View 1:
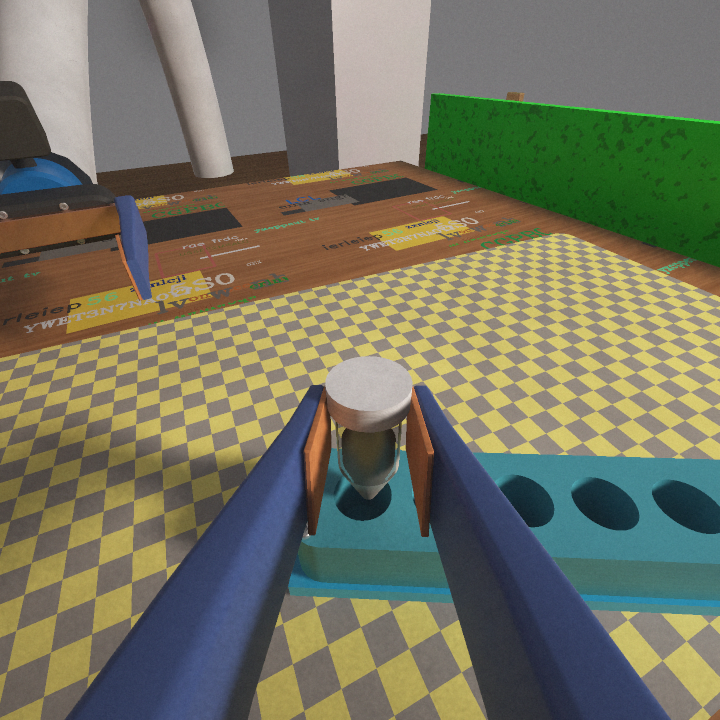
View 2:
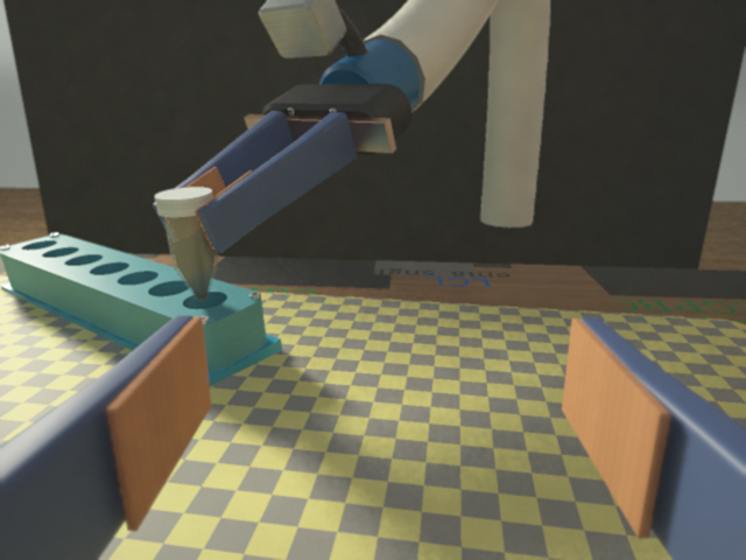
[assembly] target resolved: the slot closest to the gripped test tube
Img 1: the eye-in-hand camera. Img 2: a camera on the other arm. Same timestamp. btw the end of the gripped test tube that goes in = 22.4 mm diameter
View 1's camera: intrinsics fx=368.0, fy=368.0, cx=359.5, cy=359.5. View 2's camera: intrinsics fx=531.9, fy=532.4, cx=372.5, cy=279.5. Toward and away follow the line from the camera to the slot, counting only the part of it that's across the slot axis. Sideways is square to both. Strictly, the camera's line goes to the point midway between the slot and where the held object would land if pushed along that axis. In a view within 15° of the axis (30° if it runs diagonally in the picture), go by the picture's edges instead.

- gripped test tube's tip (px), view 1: (368, 493)
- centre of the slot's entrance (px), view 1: (362, 493)
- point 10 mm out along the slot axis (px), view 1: (362, 477)
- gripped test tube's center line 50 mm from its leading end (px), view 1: (368, 399)
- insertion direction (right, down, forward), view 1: [0.01, 0.82, 0.58]
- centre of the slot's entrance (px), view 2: (205, 300)
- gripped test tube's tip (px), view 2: (202, 298)
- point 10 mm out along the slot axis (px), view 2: (202, 282)
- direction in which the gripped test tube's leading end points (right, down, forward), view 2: [0.04, 0.92, 0.38]
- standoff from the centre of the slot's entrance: 0 mm
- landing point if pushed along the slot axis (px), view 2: (202, 299)
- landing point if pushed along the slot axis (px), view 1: (368, 493)
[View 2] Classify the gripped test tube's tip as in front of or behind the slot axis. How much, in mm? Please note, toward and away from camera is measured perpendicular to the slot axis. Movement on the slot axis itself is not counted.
behind, 2 mm
